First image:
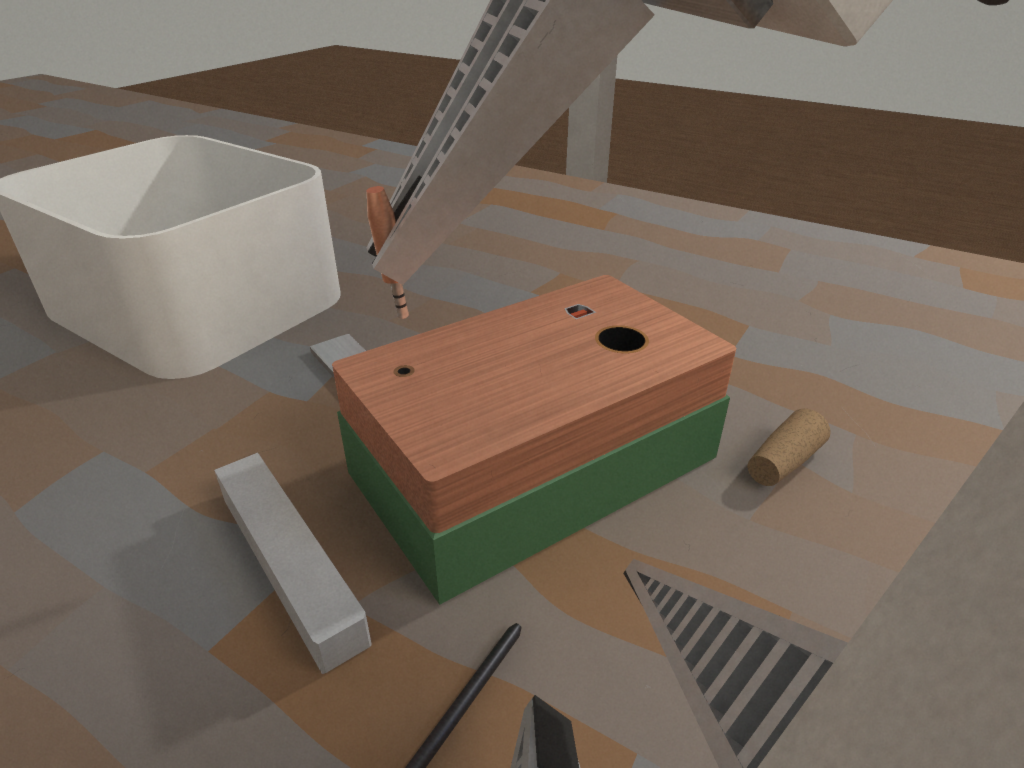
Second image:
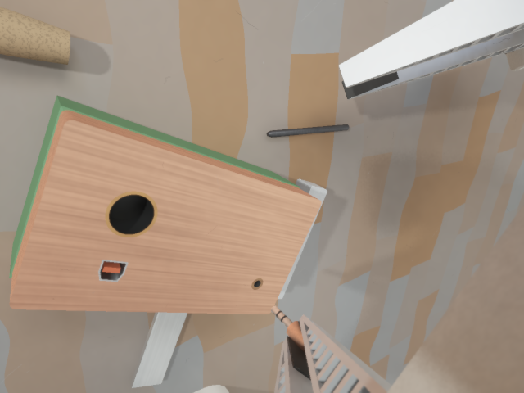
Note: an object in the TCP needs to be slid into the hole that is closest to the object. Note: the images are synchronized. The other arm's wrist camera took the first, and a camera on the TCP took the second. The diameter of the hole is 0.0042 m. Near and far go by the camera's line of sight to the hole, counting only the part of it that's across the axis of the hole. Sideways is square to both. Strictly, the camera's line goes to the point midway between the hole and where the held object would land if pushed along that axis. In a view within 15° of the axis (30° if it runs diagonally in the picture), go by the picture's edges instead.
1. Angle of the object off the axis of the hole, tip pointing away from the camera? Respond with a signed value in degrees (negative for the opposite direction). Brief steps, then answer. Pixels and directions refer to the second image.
If it were straight, the object would be seen about 52° from end-on
It's seen about 57° from end-on
Its rear end leans 57 - 52 = 5° farther from the camera, so its tip points closer to the camera
Answer: -5
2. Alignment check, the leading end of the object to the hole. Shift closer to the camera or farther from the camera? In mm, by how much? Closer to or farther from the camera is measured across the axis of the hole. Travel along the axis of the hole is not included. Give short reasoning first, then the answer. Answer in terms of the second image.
The second image: tip at [273, 308], hole at [257, 284]
The first image: tip at [403, 316], hole at [404, 371]
Let g be the gap along the axis, d the offset away from the second image's camera, and s the offset to the right in the second image
s ≈ -2.0 mm
In the second image it looks 13.2 mm out along the axis: 0.74 g + 0.67 d + 0.01 s = 13.2
In the first image it looks 1.7 mm across the axis (right is positive): -0.99 d - 0.15 s = 1.7
Solving: g = 19.1 mm, d = -1.4 mm
Answer: Farther, 1.4 mm
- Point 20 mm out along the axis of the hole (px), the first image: [398, 317]
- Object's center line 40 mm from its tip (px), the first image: [376, 194]
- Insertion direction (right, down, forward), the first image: [0.00, 0.82, 0.58]
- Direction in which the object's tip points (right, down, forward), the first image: [0.09, 0.78, 0.61]
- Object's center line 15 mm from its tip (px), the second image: [294, 329]
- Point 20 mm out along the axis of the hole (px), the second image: [278, 307]
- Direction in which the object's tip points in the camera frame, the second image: [-0.58, -0.40, 0.71]
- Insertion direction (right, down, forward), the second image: [-0.51, -0.37, 0.78]
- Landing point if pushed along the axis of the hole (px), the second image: [253, 285]
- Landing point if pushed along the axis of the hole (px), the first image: [408, 367]
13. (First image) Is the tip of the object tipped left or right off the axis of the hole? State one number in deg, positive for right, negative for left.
6
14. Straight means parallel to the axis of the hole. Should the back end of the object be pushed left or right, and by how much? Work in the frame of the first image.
Right, 6°
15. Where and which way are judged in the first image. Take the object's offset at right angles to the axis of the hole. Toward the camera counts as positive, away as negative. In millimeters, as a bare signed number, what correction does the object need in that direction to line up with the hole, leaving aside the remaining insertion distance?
1.8
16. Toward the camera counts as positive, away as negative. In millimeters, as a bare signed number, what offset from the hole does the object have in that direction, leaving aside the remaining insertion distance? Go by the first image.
-1.8
